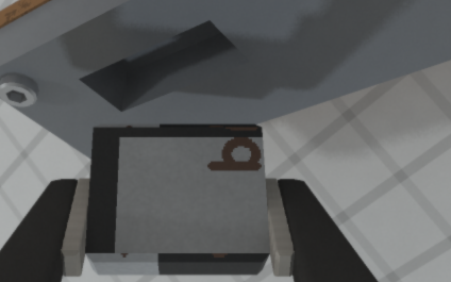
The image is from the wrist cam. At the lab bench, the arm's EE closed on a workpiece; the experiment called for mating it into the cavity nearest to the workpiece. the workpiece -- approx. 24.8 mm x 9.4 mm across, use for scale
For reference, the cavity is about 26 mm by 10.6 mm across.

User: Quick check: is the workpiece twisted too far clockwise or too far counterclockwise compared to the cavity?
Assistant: clockwise

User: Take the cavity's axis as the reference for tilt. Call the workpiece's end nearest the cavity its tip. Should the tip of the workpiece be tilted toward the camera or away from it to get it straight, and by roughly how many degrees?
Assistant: Away from the camera, 8°

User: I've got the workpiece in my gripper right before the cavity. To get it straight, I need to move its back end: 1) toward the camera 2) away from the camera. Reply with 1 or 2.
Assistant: 1

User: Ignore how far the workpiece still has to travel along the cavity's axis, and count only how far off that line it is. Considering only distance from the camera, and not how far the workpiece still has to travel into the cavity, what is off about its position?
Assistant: It is too far from the camera

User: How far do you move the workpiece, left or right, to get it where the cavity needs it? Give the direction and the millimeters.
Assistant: 3.7 mm left

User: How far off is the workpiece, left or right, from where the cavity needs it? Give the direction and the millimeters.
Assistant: 3.7 mm right

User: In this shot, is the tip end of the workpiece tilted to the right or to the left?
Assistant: It's tilted to the left.

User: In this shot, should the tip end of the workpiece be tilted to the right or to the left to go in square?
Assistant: It should be tilted to the right.
